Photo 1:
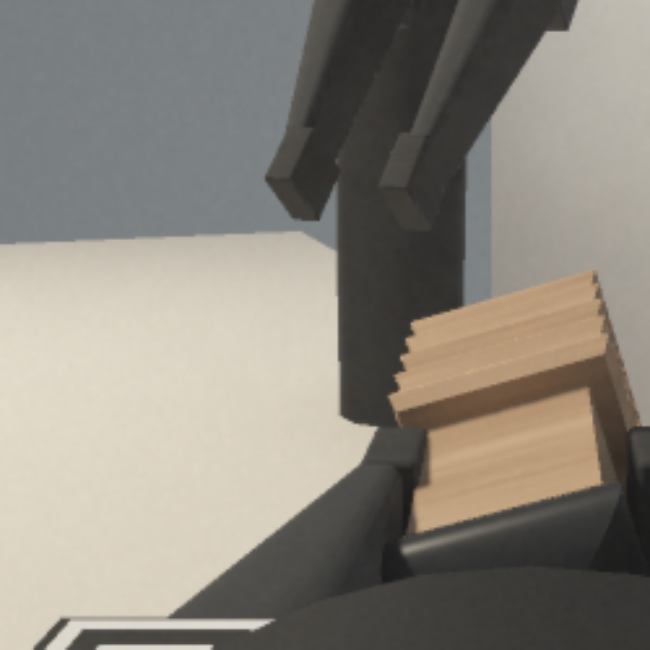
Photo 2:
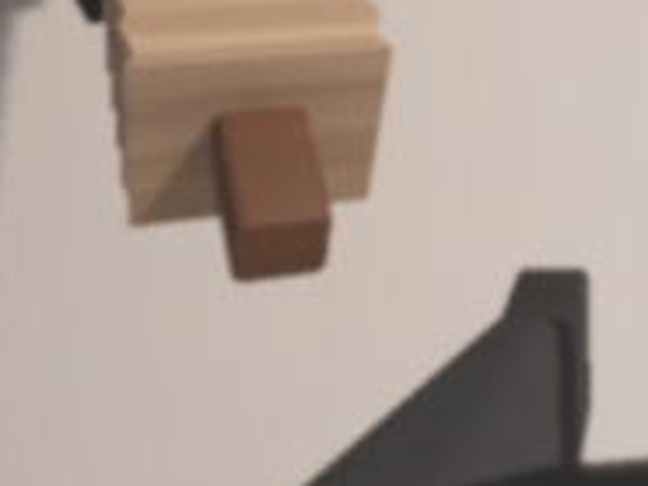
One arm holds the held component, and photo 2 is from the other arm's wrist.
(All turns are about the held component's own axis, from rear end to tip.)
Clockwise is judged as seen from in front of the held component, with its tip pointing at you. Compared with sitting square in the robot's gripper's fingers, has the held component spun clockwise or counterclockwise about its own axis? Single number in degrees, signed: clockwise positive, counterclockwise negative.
16.6
